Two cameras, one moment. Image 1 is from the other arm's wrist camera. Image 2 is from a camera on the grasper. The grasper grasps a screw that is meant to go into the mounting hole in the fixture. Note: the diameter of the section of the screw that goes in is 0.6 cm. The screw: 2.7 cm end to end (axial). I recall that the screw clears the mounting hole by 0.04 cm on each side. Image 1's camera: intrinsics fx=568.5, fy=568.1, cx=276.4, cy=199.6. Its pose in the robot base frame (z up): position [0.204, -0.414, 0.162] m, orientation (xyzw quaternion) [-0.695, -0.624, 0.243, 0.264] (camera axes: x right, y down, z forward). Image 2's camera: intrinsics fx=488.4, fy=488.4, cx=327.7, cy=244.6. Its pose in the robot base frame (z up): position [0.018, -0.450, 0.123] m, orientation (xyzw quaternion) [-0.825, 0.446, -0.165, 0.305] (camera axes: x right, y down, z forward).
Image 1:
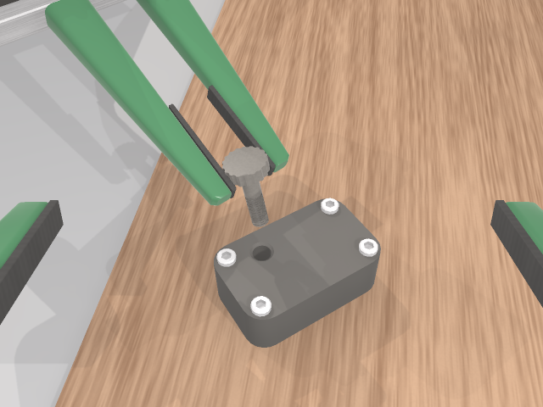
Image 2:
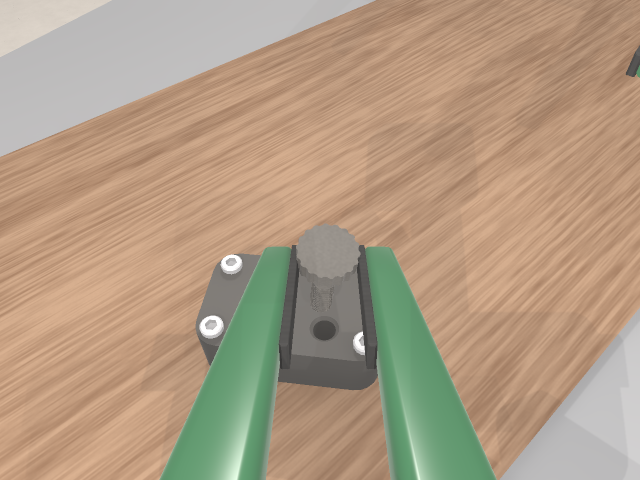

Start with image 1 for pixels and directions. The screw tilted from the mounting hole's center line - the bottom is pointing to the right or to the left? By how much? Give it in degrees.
8° right

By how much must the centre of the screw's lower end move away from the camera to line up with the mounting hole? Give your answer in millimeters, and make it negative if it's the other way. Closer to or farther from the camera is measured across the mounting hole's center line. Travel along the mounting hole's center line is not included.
-1.5

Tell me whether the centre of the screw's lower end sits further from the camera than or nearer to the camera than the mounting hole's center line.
Further

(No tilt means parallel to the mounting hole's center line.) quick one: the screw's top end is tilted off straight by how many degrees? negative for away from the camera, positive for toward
-4°

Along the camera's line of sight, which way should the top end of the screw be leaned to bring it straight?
Toward the camera
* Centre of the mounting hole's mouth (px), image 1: (261, 251)
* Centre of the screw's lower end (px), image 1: (260, 221)
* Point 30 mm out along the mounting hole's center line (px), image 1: (259, 195)
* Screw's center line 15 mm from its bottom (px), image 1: (252, 189)
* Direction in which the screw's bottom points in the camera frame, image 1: [0.16, 0.71, 0.69]
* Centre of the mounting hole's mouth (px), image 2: (324, 328)
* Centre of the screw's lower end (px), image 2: (320, 303)
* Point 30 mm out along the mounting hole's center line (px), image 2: (323, 265)
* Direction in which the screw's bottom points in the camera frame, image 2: [-0.08, 0.53, 0.84]
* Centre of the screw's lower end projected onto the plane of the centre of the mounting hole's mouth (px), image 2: (321, 332)
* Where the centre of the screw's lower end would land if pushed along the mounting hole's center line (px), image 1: (261, 248)
